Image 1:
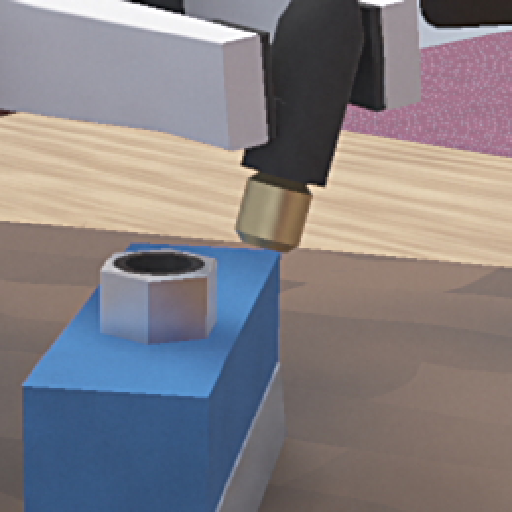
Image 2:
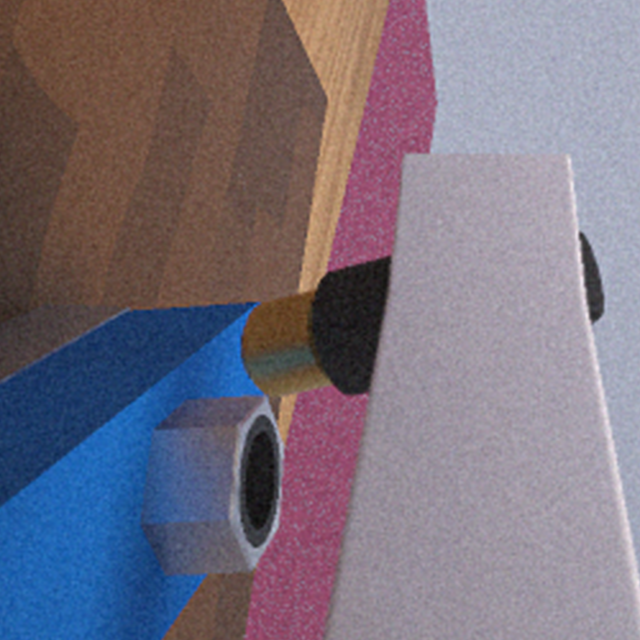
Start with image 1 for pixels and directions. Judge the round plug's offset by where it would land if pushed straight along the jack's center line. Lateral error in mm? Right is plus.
20.6 mm

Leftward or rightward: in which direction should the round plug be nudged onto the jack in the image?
Leftward

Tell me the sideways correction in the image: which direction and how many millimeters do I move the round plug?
Left, 20.6 mm

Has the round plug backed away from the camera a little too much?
Yes

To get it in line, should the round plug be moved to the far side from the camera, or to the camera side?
To the camera side, 1.4 mm.

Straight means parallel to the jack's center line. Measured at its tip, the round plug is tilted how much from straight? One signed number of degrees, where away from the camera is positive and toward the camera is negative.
-10°

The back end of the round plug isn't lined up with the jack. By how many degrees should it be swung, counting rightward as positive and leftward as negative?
-13°

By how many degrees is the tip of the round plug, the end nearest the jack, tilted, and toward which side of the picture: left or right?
13° to the left

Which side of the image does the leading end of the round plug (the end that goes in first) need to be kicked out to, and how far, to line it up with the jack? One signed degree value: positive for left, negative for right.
-13°
